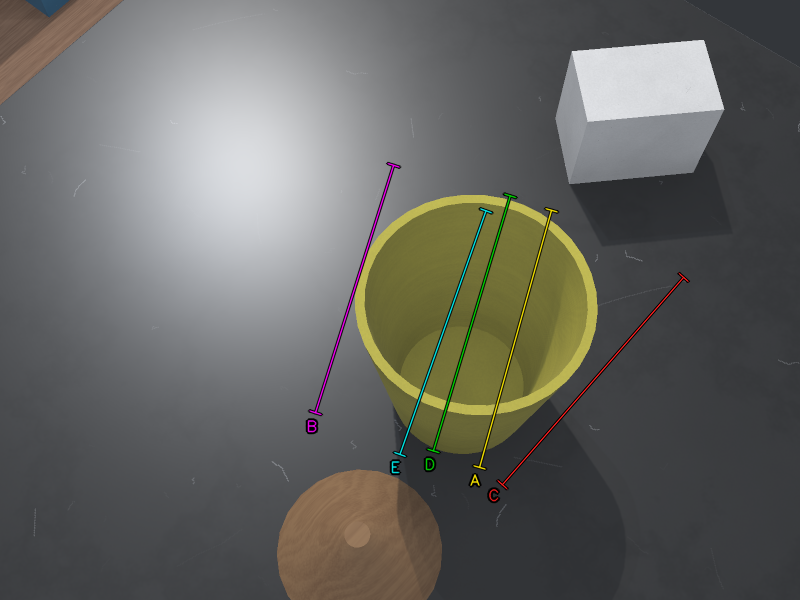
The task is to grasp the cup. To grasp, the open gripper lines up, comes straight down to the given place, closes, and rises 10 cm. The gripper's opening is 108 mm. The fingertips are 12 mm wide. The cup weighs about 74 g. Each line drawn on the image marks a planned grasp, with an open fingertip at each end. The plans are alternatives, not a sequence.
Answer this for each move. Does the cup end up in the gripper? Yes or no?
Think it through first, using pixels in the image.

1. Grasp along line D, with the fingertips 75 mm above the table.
Open fingertips: (433, 450) and (510, 195)
Way in: clear.
The fingers overlap it by 15 mm from their tips.
Width at the pads: 85 mm
Once gripped, the pads press on it about 5° from head-on.
Weight: about 74 g
Center of mass: (467, 350), 1 mm horizontally from the middle of where it's gripped
The pads can hold that.
Answer: Yes

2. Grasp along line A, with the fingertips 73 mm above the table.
Open fingertips: (479, 467) and (551, 210)
Way in: clear.
The fingers overlap it by 17 mm from their tips.
Width at the pads: 81 mm
Once gripped, the pads press on it about 20° from head-on.
Weight: about 74 g
Center of mass: (467, 350), 17 mm horizontally from the middle of where it's gripped
The pads can hold that.
Answer: Yes

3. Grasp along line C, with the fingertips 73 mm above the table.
Open fingertips: (502, 484) and (683, 277)
Way in: clear.
The fingers overlap it by 17 mm from their tips.
They only catch its edge, so the first finger pushes it aside.
Answer: No

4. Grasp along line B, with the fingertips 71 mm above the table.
Open fingertips: (315, 412) and (393, 165)
Way in: clear.
The fingers overlap it by 19 mm from their tips.
They only catch its edge, so the first finger pushes it aside.
Answer: No
